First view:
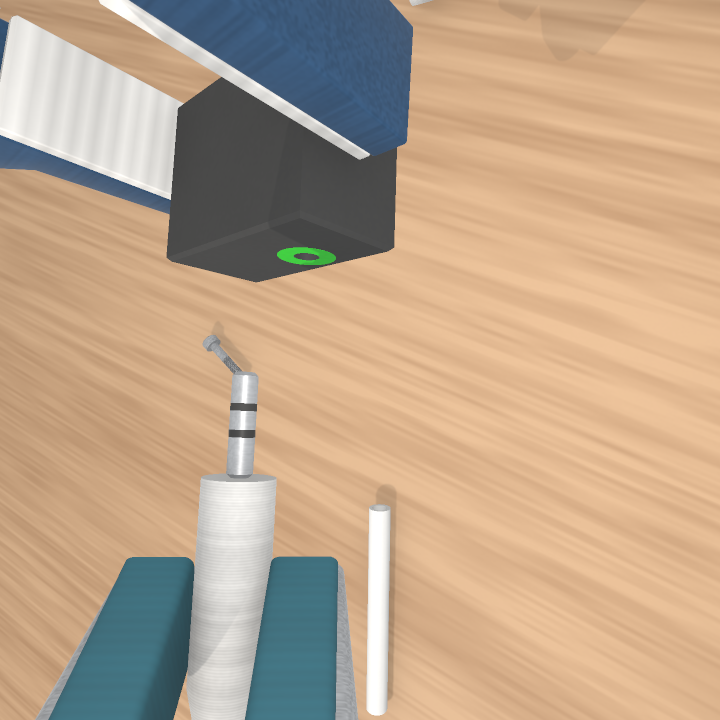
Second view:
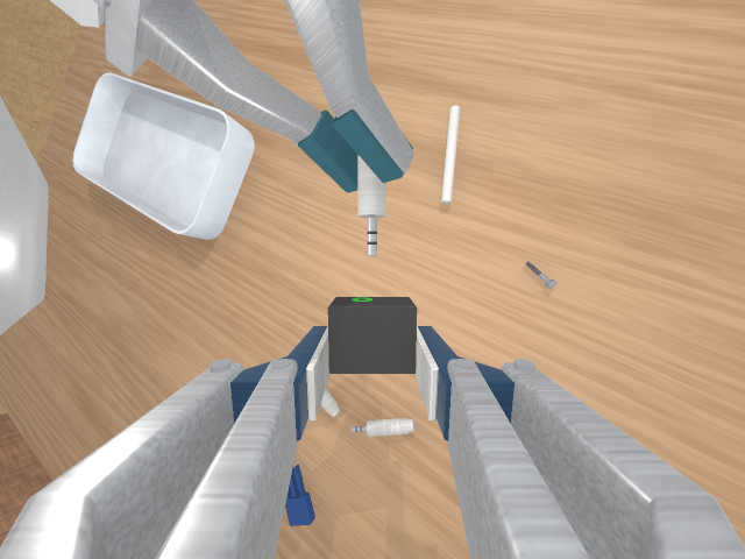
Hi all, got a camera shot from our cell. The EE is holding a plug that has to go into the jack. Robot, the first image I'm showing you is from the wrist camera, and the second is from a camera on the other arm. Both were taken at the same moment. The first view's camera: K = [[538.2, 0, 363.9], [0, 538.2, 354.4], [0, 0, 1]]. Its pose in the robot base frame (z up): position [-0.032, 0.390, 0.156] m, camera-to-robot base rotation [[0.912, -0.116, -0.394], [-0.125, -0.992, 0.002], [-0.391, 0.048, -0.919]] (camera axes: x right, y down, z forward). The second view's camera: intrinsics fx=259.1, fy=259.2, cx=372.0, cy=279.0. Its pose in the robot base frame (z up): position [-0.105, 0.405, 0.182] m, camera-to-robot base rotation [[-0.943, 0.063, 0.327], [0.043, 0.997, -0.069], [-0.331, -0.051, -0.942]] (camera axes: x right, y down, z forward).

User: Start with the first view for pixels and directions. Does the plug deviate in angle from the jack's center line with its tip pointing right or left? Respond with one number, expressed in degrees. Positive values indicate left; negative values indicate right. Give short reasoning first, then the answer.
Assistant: Tip at (245, 372)
30 mm back along its center line: (231, 603)
If it were straight, that would be at (232, 603)
The difference has a component of 0.6 px left
At about 7.92 px/mm, that's 0.6 / 7.92 = 0.1 mm
Its tail end leans asin(0.1 / 30) = 0° that way
Final answer: 0
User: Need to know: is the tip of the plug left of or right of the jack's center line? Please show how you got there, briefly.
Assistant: Tip at (245, 372), jack at (306, 256)
Gap along the axis ≈ 17.1 mm
Pushed straight in, it lands at (253, 250)
Its miss has a component of 53.9 px left
Scale that way ≈ 7.18 px/mm
Offset = 53.9 / 7.18 = 7.5 mm
Final answer: Left
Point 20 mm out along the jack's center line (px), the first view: (300, 396)
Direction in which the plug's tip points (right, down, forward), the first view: [0.04, -0.99, 0.11]
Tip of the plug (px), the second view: (371, 256)
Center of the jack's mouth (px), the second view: (362, 299)
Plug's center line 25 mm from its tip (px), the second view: (372, 183)
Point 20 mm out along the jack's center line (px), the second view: (361, 248)
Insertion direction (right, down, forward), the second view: [0.00, 0.99, 0.12]
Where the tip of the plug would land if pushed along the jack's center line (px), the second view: (371, 303)
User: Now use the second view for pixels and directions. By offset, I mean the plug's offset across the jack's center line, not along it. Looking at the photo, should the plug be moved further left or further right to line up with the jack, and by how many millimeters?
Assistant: Further left, 3.7 mm
